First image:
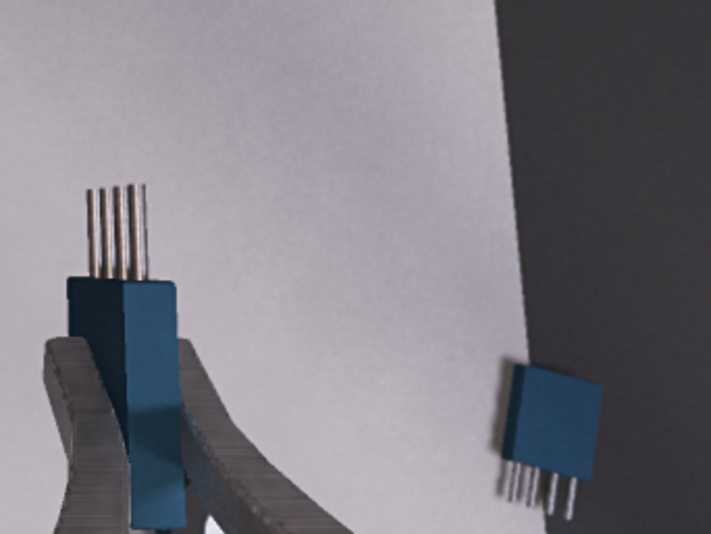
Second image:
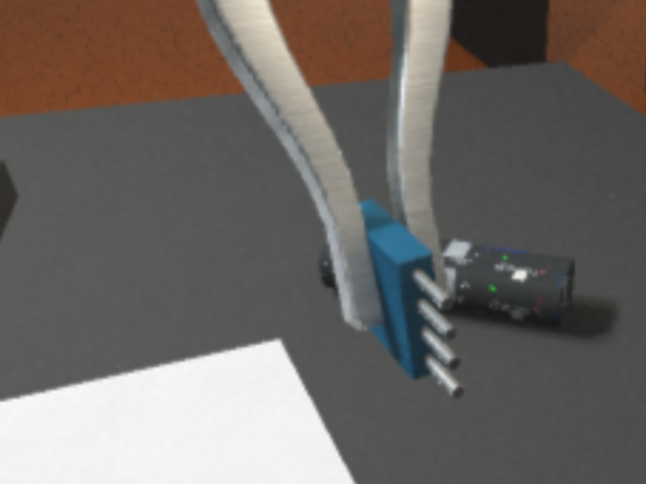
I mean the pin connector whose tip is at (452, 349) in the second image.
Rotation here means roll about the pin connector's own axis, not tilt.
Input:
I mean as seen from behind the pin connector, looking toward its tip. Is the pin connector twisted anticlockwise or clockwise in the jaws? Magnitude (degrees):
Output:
Clockwise, 5 deg
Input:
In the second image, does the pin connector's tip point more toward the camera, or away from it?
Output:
Toward
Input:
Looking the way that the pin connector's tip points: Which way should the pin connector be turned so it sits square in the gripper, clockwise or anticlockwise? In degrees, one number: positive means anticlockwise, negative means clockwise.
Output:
5
